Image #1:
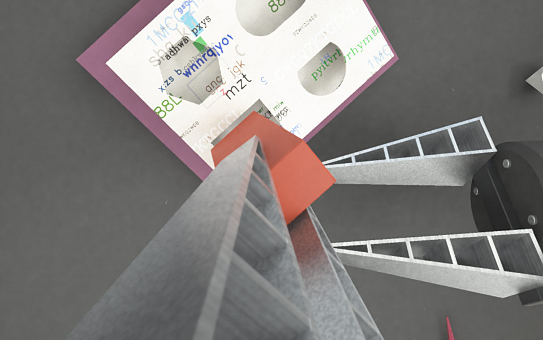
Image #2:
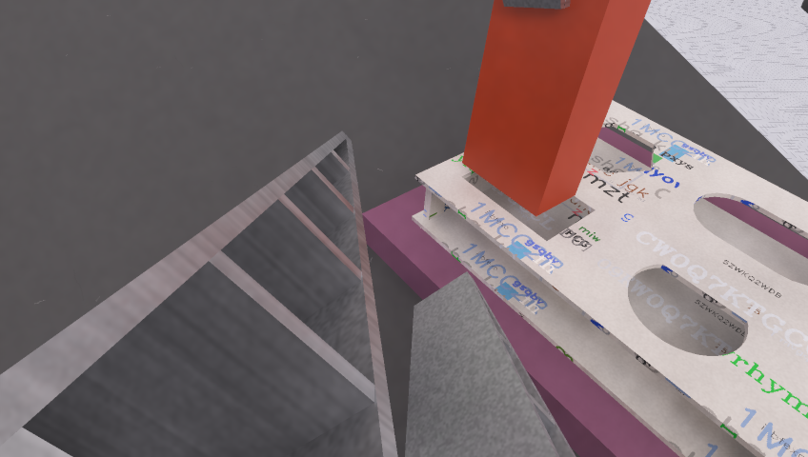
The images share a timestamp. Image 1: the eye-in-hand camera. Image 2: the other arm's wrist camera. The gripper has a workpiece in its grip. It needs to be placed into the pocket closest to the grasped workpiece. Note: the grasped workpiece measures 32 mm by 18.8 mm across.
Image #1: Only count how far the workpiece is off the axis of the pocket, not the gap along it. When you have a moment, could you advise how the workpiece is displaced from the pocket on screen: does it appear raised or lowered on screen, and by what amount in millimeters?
Lowered, 3.1 mm
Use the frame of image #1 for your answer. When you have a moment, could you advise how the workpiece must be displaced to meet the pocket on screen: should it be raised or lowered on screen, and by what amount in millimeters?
Raised, 3.1 mm
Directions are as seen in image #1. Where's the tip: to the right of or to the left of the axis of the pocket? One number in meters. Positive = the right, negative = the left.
-0.0035
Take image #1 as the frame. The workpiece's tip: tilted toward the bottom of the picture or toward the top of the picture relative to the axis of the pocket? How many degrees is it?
2 degrees down
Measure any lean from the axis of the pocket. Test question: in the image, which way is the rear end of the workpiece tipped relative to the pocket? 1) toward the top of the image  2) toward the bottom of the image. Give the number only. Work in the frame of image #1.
1
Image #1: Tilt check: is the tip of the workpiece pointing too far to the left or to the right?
right
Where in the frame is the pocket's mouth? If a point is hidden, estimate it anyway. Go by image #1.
(248,135)
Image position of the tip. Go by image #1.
(243,142)
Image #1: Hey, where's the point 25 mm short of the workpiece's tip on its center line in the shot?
(250,152)
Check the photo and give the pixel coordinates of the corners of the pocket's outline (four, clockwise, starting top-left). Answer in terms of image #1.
(210,142), (259,98), (284,129), (238,171)
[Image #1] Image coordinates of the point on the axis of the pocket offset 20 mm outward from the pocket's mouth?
(256,143)
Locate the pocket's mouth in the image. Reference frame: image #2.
(526,193)
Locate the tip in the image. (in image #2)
(516,179)
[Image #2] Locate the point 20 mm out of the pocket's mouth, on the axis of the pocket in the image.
(541,140)
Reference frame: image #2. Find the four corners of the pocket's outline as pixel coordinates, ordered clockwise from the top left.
(461,176), (509,152), (595,210), (546,241)
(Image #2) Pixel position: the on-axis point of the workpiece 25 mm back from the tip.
(536,110)
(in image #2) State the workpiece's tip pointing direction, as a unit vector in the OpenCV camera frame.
[-0.09, 0.74, 0.67]
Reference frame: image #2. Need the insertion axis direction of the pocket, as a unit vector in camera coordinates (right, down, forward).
[-0.05, 0.72, 0.69]
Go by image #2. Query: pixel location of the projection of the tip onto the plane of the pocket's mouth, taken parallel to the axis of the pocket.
(515,185)
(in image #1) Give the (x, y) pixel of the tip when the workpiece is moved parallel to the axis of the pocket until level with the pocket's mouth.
(242,141)
